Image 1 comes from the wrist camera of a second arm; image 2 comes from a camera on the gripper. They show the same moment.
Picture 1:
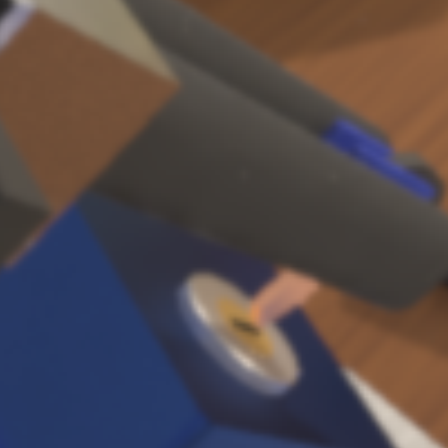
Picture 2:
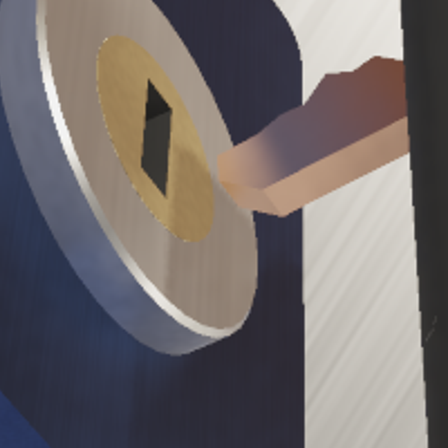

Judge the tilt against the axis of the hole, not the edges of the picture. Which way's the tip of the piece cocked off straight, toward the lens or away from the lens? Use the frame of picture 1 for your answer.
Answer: Toward
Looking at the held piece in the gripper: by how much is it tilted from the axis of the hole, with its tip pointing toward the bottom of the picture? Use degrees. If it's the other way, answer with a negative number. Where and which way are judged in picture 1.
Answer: -3
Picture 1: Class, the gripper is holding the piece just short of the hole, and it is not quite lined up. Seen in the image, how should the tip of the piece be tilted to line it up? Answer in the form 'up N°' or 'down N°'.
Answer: down 3°
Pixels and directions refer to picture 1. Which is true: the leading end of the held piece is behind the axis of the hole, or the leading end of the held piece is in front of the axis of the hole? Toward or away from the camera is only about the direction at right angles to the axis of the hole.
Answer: In front
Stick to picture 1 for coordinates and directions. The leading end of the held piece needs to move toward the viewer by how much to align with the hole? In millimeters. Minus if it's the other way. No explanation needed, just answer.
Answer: -4.5
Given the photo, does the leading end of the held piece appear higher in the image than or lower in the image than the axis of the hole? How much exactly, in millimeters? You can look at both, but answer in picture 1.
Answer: 0.8 mm lower
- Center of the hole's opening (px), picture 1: (245, 326)
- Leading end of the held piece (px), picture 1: (256, 322)
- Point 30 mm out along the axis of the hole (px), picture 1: (358, 216)
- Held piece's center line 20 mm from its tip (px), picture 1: (337, 250)
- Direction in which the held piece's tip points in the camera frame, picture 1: [-0.74, 0.65, 0.17]
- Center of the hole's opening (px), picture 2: (156, 137)
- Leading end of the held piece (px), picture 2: (228, 181)
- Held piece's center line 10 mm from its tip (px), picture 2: (363, 112)
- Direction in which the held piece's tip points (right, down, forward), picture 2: [-0.86, 0.47, 0.19]
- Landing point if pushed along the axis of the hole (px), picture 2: (178, 203)
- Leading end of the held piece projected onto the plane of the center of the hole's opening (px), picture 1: (242, 335)
